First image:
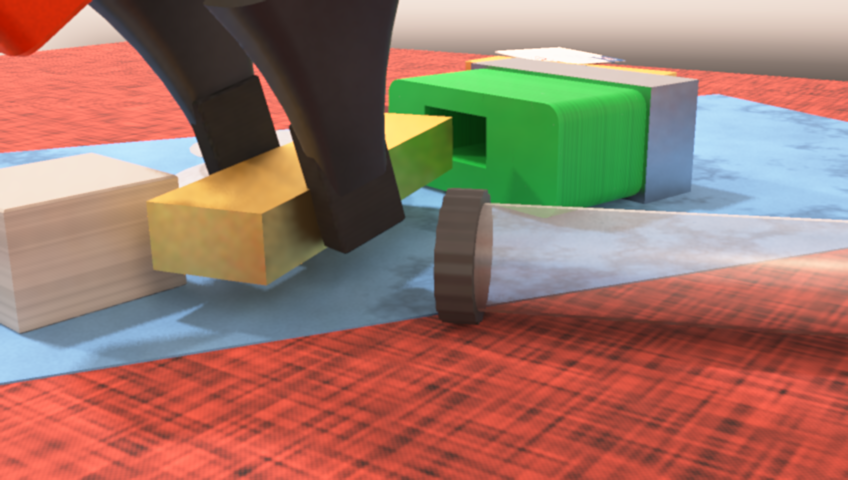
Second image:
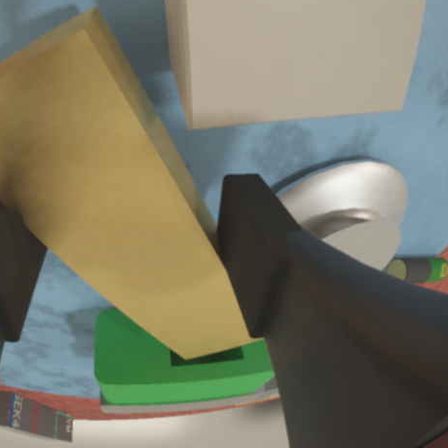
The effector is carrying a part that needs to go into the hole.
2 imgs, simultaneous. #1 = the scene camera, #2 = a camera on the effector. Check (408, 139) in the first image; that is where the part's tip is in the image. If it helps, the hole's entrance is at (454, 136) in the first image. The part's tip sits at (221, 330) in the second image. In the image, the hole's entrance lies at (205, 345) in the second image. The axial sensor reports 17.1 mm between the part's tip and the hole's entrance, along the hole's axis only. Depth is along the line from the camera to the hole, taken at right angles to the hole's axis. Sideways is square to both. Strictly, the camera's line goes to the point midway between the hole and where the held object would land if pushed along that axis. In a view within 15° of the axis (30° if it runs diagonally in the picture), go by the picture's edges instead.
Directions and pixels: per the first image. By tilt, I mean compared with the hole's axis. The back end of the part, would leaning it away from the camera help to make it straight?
Yes

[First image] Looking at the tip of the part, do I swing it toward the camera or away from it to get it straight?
Toward

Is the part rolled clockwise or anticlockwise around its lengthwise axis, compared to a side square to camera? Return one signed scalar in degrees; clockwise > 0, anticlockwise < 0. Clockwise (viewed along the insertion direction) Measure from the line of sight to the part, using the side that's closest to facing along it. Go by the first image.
28

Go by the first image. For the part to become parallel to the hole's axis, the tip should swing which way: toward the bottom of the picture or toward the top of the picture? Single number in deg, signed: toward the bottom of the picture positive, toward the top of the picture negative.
8

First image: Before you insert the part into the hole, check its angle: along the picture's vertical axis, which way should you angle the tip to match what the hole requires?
Down

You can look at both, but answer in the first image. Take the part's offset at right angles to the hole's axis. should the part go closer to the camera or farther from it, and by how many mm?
closer to the camera, 2.5 mm

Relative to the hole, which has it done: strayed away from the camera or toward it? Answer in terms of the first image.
away
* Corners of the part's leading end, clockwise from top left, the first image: (365, 111), (452, 117), (452, 168), (366, 161)
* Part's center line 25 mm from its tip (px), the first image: (374, 157)
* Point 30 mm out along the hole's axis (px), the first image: (381, 148)
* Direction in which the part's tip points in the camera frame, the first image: [0.39, -0.29, 0.88]
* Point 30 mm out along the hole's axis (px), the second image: (220, 314)
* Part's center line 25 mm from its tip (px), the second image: (199, 305)
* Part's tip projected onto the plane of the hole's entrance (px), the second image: (212, 346)
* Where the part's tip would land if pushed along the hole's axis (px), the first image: (448, 132)

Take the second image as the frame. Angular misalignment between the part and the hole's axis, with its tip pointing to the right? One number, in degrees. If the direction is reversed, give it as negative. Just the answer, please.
23

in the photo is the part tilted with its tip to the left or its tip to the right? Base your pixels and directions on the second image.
right
